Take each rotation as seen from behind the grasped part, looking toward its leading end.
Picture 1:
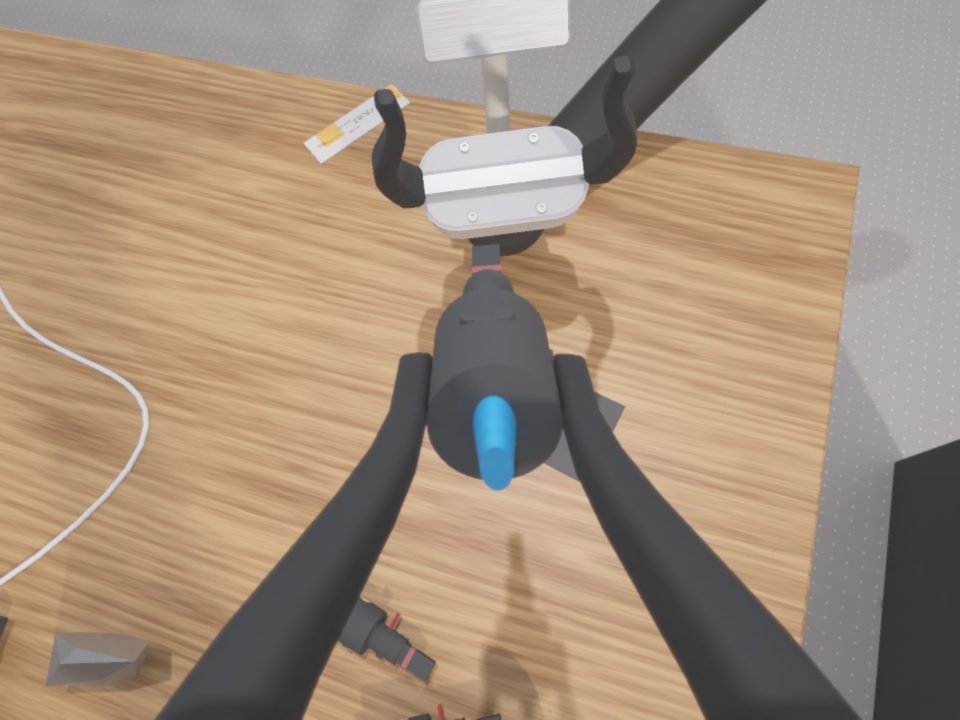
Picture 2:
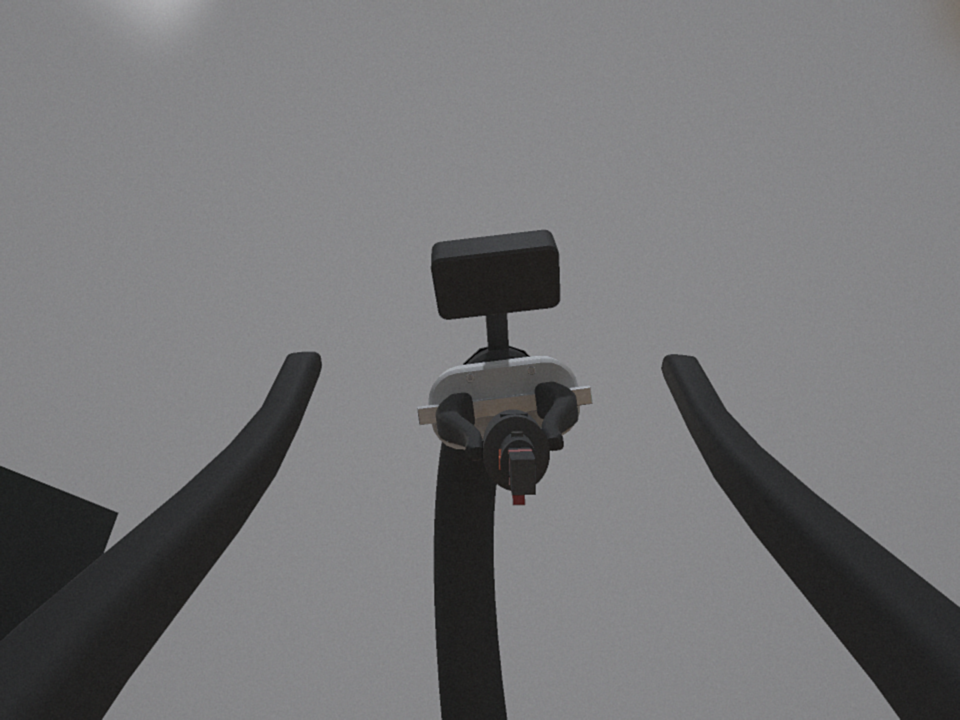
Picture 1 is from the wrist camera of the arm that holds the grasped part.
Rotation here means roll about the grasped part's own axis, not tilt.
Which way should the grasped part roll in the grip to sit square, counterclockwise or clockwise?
clockwise
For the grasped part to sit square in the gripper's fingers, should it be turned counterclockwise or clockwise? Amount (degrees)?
clockwise, 6°
